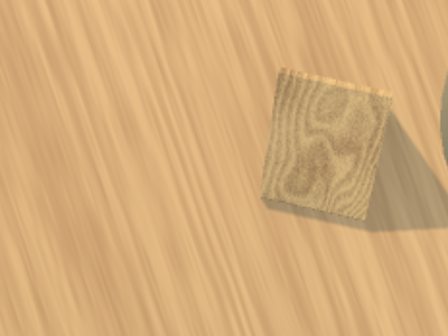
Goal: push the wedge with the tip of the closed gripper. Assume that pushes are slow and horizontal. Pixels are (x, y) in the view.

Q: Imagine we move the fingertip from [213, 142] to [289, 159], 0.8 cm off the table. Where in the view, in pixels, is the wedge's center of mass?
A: [327, 133]

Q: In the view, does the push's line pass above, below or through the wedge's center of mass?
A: Below it

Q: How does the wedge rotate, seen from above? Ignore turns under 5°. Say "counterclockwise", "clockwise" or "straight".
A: counterclockwise
